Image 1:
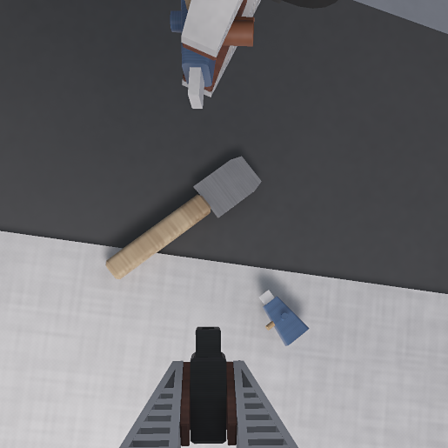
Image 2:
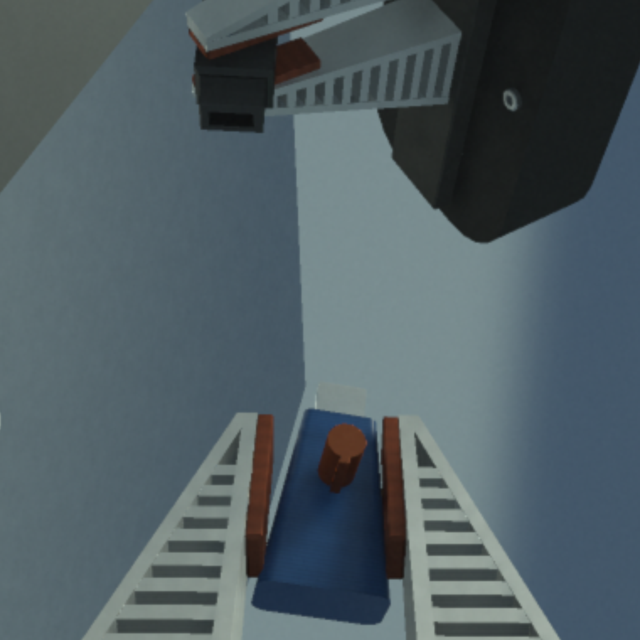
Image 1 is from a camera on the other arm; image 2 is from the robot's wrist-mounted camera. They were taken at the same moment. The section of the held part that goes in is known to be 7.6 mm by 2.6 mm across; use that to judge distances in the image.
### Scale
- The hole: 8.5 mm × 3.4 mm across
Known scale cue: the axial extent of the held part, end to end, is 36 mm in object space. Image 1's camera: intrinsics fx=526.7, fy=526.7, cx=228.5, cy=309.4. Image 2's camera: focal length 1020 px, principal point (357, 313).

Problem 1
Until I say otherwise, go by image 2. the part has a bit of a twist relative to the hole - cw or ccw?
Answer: cw
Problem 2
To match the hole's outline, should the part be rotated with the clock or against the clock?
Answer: against
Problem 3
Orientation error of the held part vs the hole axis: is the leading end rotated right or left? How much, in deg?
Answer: 5° right
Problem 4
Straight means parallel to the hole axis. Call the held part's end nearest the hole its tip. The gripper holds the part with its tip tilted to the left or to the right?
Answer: The tip is tilted to the right.
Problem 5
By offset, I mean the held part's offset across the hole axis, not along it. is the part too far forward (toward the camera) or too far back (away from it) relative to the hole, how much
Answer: too far back, 2.4 mm
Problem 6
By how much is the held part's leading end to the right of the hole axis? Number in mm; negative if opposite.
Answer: 21.4
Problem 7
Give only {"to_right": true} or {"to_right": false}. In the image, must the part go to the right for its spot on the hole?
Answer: {"to_right": false}
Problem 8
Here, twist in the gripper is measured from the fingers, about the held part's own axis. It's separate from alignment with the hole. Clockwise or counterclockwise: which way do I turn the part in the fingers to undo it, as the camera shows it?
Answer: counterclockwise
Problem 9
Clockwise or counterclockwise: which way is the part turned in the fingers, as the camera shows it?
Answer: clockwise
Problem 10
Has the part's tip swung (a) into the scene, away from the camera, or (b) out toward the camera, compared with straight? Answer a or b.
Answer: a
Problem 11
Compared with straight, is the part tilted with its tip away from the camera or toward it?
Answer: It's tilted with its tip away from the camera.
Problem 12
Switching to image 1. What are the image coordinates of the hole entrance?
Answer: (208, 327)
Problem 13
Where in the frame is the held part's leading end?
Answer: (195, 102)
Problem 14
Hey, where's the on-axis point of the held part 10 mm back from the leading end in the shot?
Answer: (198, 61)
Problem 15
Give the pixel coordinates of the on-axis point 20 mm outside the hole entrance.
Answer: (207, 257)
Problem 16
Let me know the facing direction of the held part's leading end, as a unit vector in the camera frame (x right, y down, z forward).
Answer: [-0.07, 1.00, -0.04]
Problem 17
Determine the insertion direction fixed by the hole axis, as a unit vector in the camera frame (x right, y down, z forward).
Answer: [0.00, 1.00, 0.04]
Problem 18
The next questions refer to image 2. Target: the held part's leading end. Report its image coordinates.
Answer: (341, 389)
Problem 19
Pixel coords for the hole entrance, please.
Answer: (231, 119)
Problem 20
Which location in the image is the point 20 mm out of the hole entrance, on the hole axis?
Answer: (223, 200)
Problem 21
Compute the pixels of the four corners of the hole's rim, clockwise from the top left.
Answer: (208, 111), (253, 114), (253, 127), (208, 125)
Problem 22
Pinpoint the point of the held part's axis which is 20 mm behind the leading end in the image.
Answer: (330, 500)
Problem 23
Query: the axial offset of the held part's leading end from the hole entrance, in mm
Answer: 55.8
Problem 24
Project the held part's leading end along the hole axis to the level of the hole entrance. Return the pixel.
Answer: (344, 136)
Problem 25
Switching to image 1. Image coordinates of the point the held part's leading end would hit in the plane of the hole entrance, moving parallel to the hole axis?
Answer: (196, 334)
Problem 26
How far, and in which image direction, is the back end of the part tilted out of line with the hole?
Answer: 4° to the right
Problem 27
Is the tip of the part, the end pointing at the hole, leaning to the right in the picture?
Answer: No
